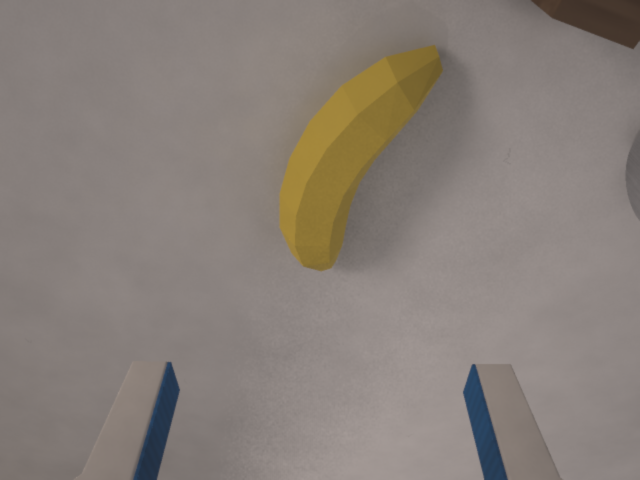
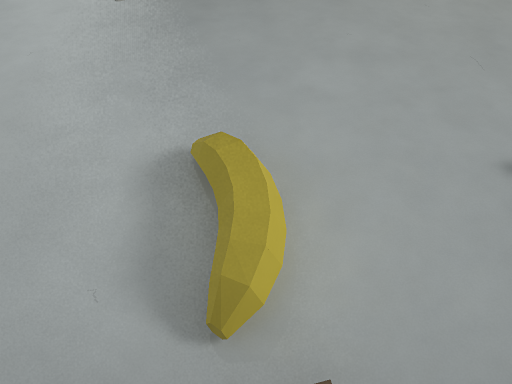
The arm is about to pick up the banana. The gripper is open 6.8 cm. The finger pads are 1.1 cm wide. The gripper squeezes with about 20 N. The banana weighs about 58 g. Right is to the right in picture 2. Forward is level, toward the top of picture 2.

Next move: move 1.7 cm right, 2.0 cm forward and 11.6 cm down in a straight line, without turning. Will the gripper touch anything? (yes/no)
yes
